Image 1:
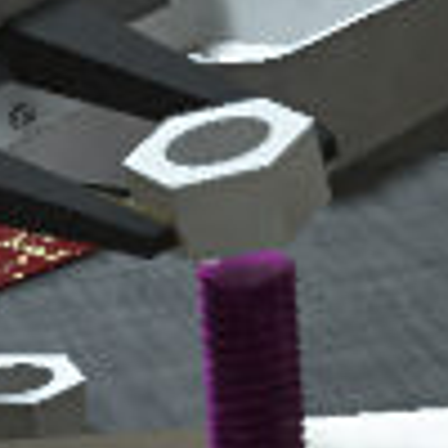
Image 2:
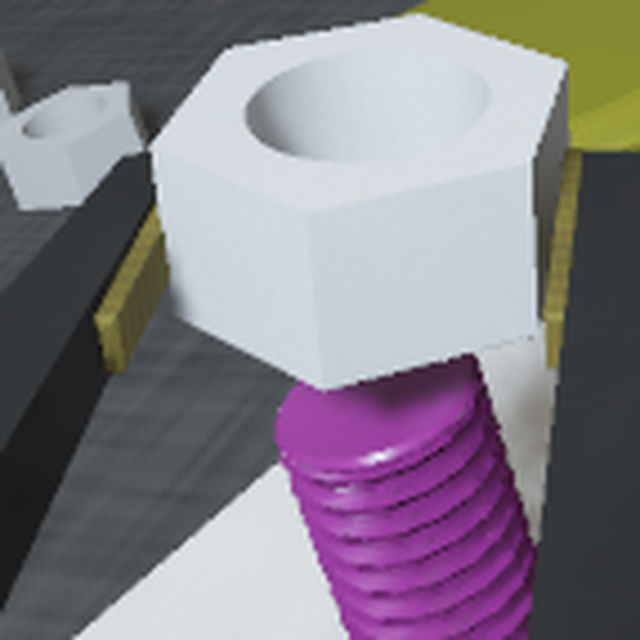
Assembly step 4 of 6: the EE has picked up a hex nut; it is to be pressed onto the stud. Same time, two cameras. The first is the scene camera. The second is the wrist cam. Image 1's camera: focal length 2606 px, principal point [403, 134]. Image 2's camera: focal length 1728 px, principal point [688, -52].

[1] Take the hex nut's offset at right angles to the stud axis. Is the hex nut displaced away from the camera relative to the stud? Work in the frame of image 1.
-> No
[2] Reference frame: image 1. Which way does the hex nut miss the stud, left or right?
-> left
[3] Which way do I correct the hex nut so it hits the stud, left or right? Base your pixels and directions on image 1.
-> right
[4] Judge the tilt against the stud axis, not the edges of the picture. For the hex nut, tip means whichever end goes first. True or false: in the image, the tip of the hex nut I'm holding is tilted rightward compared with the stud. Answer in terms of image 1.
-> True
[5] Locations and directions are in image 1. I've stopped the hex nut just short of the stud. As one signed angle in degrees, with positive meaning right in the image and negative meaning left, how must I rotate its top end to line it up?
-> 10°
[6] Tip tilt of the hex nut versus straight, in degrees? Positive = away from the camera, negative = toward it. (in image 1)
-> +7°
